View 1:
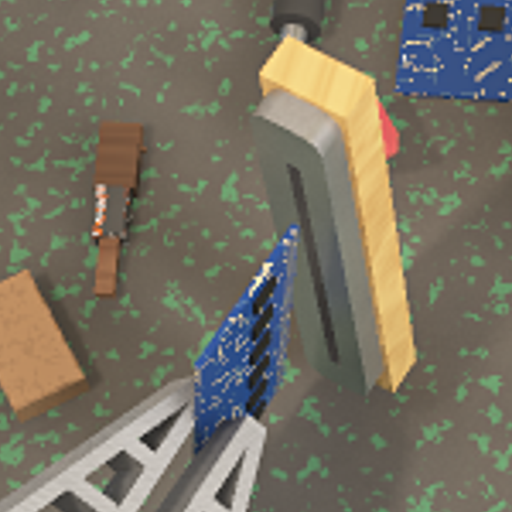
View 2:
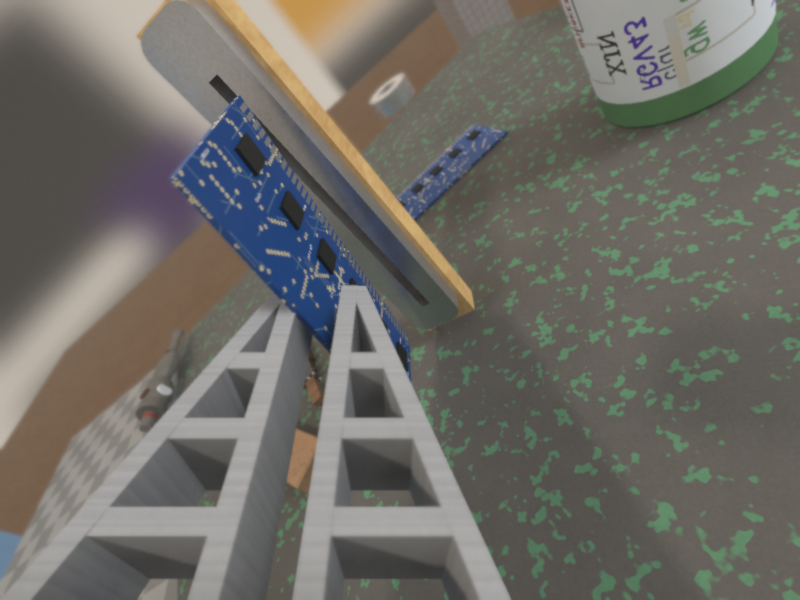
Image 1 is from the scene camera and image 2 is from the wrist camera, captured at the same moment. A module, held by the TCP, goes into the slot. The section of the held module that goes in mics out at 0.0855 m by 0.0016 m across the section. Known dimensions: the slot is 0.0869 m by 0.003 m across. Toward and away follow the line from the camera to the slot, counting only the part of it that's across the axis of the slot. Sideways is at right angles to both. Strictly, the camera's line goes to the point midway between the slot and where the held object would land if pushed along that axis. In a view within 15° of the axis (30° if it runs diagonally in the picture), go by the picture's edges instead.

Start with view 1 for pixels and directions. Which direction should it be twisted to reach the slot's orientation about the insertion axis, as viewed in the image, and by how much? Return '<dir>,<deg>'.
counterclockwise,10
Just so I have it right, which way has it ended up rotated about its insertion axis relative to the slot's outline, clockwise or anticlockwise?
Clockwise
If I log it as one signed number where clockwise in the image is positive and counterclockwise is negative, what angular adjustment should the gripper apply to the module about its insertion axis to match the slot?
-10°
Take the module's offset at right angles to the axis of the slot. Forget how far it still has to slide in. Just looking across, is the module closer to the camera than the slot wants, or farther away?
farther away
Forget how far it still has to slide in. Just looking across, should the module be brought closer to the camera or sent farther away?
closer
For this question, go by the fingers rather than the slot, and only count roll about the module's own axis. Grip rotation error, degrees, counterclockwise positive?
+26°
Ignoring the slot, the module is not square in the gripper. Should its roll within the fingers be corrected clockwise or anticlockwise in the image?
Clockwise
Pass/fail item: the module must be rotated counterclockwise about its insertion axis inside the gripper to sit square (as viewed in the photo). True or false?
False
